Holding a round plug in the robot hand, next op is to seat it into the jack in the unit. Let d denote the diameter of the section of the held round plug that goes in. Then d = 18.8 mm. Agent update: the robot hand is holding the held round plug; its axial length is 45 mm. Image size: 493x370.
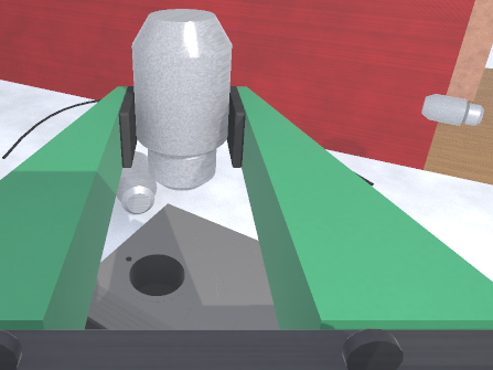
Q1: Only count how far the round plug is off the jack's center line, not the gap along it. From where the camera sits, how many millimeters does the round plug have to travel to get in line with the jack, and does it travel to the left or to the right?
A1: 7 mm, to the left

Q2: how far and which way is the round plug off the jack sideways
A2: 7 mm right

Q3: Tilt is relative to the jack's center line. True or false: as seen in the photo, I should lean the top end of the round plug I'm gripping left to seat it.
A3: False

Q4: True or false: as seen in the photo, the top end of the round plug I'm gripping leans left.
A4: True

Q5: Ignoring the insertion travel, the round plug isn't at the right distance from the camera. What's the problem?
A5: It's too close to the camera.

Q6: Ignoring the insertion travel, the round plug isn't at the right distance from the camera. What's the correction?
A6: Move it farther from the camera.

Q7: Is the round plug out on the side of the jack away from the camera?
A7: No
